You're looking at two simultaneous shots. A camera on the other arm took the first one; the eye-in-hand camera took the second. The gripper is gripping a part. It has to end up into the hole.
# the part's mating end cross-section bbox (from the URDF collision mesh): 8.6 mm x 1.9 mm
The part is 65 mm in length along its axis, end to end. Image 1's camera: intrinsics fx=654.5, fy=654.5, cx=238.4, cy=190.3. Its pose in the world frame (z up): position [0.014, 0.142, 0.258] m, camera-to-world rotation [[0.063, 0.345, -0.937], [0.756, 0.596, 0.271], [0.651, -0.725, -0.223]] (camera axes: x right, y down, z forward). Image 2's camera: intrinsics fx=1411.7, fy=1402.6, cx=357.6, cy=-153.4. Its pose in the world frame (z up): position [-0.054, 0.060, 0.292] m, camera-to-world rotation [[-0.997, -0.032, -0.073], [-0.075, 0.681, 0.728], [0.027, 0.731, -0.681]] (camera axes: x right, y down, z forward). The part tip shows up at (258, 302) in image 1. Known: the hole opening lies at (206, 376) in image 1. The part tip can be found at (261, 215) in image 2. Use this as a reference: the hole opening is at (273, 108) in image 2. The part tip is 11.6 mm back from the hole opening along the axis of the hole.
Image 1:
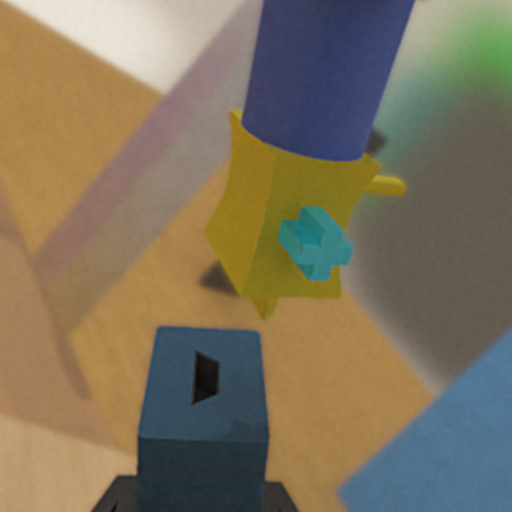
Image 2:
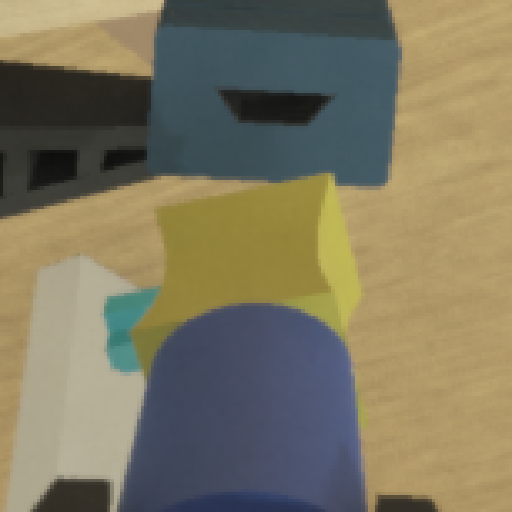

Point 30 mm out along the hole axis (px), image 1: (221, 152)
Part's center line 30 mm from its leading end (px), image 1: (321, 59)
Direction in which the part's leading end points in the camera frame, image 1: [-0.21, 0.91, 0.36]
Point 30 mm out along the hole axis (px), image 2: (274, 254)
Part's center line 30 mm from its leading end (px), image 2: (245, 464)
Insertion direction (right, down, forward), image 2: [-0.06, -0.18, 0.98]
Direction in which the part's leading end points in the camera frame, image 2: [-0.03, -0.31, 0.95]
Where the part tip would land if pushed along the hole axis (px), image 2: (262, 163)
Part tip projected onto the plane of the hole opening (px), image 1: (250, 381)
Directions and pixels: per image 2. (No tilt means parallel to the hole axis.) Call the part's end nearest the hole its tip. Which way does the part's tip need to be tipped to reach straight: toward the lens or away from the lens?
Away from the lens, by 8°.
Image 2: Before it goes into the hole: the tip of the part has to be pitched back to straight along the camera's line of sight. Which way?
Away from the lens
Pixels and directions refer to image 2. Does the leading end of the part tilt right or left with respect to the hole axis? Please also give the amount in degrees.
Right, 2 degrees
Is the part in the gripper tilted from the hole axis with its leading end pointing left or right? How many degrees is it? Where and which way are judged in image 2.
Right, 2 degrees
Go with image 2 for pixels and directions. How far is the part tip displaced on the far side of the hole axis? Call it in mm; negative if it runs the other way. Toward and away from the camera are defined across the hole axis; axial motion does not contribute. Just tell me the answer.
+5.6
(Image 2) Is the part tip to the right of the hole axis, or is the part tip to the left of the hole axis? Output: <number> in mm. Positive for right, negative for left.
-1.1
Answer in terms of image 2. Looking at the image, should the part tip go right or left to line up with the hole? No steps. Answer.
Right
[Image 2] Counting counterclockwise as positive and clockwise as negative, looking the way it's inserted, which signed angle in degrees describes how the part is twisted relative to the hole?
18°
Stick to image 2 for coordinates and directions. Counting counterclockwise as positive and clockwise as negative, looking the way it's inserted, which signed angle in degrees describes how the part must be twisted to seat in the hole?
-18°
